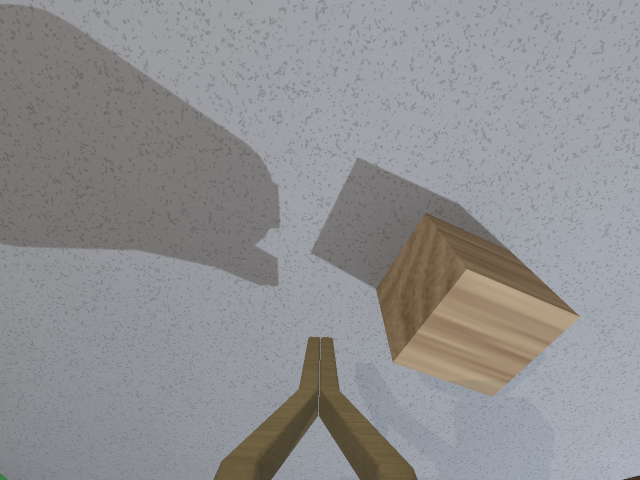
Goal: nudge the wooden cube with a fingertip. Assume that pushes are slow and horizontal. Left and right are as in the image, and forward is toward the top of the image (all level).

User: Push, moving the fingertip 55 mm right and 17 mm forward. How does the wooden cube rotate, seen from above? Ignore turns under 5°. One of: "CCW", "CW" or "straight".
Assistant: CCW

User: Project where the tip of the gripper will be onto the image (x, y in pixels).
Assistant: [463, 322]

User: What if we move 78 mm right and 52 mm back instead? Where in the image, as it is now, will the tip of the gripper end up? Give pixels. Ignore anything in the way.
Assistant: [482, 431]

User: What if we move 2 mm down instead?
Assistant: [320, 346]

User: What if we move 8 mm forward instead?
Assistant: [320, 336]

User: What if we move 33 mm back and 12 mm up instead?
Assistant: [319, 430]

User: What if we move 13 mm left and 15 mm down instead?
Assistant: [291, 325]
